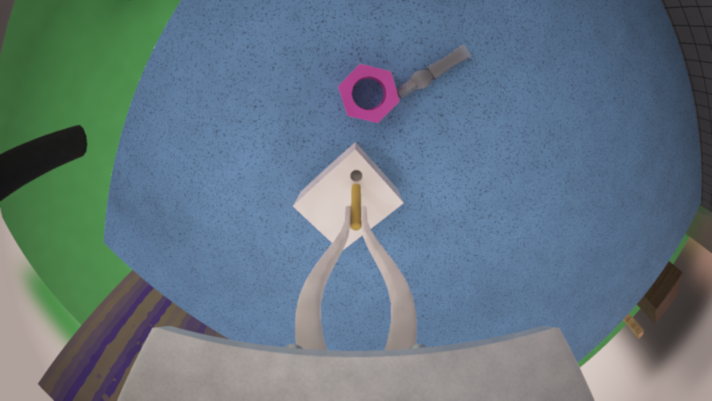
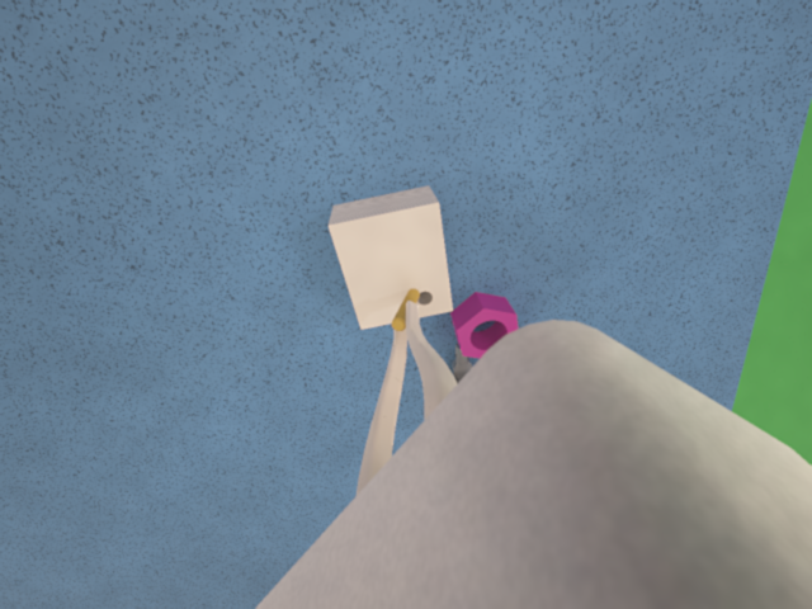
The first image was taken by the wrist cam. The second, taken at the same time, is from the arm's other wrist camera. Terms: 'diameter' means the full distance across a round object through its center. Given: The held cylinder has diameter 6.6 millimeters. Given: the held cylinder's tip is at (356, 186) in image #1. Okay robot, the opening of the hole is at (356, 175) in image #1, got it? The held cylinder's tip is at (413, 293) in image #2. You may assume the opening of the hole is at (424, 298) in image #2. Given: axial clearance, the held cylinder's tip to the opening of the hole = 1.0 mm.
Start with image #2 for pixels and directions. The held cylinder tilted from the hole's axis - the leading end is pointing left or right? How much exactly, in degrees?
right, 14°
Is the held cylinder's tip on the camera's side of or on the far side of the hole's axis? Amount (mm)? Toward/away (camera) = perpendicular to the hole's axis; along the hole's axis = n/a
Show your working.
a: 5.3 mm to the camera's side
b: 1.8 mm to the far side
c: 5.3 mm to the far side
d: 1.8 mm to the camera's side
Image #2: leading end at (413, 293), hole at (424, 298)
Image #1: leading end at (356, 186), hole at (356, 175)
Let g be the gap along the axis, d the offset away from image #2's camera, and s the offset to the right in image #2
s ≈ -5.1 mm
In image #2 it looks -4.0 mm out along the axis: 0.55 g + 0.84 d + 0.02 s = -4.0
In image #1 it looks 7.3 mm out along the axis: 0.29 g - 0.67 d - 0.68 s = 7.3
Solving: g = 1.0 mm, d = -5.3 mm
So: a
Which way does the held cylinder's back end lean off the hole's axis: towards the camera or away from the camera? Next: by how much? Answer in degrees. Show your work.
Leading end at (413, 293)
30 mm back along its center line: (402, 316)
If it were straight, that would be at (421, 326)
The difference has a component of 12.4 px towards the camera
At about 1.74 px/mm, that's 12.4 / 1.74 = 7.1 mm
Its back end leans asin(7.1 / 30) = 14° that way, so its leading end points away from the camera
So: towards, 14°
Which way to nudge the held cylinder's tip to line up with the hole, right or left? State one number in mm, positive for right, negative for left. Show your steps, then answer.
Leading end at (413, 293), hole at (424, 298)
Gap along the axis ≈ 1.0 mm
Pushed straight in, it lands at (413, 292)
Its miss has a component of 9.5 px left
Scale that way ≈ 1.84 px/mm
Offset = 9.5 / 1.84 = 5.2 mm
So: 5.2
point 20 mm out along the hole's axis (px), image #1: (356, 185)
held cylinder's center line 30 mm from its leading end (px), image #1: (355, 216)
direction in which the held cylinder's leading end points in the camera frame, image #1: [0.00, -0.67, 0.75]
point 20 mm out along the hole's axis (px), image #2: (430, 319)
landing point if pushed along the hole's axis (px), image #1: (356, 185)
